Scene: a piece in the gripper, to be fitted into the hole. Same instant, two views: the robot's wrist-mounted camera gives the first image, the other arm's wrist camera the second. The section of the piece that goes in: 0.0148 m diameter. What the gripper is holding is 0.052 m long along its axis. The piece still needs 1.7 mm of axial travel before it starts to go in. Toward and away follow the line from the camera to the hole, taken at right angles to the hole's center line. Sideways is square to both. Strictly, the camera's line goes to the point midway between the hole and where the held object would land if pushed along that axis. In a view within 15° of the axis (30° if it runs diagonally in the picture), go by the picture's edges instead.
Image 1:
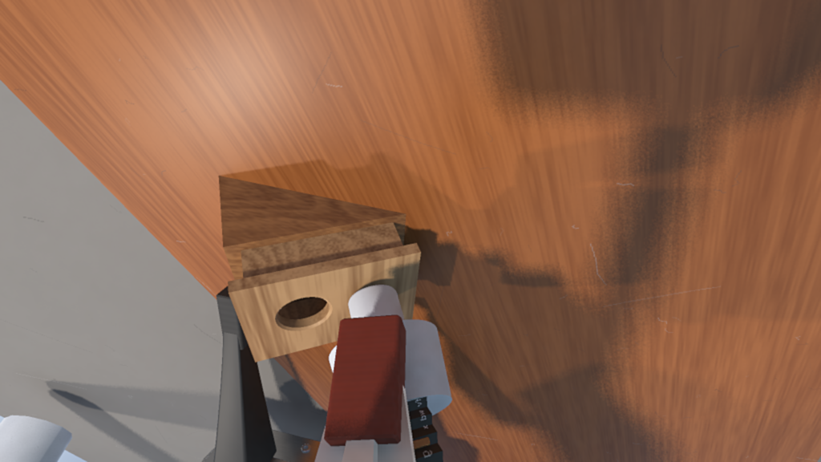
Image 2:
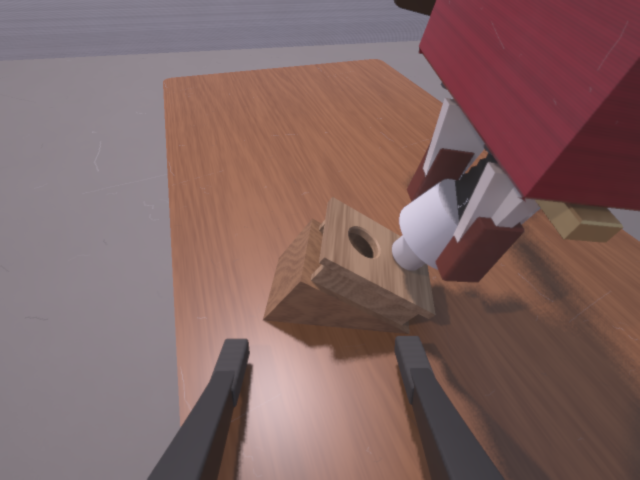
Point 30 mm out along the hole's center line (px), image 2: [415, 192]
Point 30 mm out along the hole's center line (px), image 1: [323, 413]
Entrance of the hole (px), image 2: [364, 242]
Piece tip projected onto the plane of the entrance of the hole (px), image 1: [370, 292]
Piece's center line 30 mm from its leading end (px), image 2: [458, 215]
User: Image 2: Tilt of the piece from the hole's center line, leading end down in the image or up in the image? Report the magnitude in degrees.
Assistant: Up, 1.9°
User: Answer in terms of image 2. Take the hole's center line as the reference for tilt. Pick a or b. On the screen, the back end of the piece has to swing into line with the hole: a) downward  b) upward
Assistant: b
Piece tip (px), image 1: [372, 297]
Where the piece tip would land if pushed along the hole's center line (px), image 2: [402, 258]
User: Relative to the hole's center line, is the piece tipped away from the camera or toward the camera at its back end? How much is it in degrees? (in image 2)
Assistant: Toward, 7.4°
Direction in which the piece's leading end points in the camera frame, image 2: [-0.48, 0.52, 0.71]
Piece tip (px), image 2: [405, 255]
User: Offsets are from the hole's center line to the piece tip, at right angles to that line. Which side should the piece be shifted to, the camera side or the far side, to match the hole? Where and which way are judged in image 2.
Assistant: The camera side, 13.2 mm.
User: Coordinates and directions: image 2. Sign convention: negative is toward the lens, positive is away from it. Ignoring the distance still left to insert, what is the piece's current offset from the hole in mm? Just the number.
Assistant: 13.2
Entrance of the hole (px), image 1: [304, 314]
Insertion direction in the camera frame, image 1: [-0.33, -0.69, 0.65]
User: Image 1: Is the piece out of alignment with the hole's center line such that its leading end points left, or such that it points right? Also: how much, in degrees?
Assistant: Right, 3.0°
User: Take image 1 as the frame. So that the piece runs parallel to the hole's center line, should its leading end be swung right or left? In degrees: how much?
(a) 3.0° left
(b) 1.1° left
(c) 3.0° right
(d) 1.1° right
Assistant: a
